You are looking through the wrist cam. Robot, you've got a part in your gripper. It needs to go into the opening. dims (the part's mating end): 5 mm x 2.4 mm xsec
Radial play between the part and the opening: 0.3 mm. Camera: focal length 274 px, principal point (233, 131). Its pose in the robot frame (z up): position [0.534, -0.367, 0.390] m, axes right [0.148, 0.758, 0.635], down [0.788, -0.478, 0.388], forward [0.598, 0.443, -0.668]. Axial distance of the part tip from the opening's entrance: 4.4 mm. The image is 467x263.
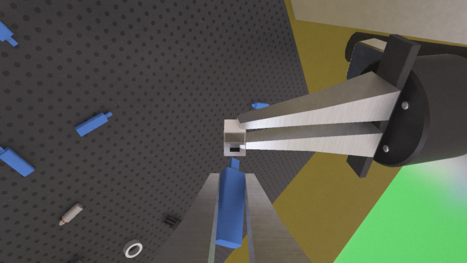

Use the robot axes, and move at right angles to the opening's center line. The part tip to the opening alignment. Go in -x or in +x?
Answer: -x
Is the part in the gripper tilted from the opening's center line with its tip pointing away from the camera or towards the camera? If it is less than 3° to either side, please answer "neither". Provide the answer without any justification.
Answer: Towards
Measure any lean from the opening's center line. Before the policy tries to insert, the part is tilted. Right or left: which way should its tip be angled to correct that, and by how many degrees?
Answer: Left, 4.4 degrees
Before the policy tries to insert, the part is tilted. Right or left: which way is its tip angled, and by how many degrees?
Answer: Right, 4.4 degrees
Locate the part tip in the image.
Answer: (234, 159)
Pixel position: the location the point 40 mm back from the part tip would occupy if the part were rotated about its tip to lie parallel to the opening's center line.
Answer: (234, 219)
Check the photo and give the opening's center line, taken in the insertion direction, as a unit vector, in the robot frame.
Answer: [0.01, 0.64, -0.77]
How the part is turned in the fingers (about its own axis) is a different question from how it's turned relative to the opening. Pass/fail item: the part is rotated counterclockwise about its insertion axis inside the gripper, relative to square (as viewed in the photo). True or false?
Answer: False
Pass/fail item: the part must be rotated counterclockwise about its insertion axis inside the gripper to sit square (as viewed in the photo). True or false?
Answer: True
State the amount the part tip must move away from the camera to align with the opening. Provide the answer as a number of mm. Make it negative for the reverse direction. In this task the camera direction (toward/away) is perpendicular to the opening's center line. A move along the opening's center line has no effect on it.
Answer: -3.7
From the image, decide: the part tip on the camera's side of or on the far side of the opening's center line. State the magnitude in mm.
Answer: Far side, 3.7 mm
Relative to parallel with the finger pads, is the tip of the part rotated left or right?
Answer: Right
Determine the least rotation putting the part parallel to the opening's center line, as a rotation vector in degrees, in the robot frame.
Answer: [-6, -10, -9]
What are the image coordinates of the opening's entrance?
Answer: (234, 149)
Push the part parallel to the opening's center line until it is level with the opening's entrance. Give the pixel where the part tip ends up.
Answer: (234, 154)
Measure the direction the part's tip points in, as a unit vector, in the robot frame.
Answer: [-0.22, 0.71, -0.67]
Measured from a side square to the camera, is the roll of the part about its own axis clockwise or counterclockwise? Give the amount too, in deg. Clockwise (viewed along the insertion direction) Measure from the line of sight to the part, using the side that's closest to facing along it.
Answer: Can't tell exactly from this view: probably between 54.0° clockwise and 19.0° clockwise. I'd look again from closer, or from another side.
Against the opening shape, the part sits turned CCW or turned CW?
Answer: CW
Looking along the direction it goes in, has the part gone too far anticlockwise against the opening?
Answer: No
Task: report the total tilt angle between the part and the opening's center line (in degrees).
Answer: 15.0°
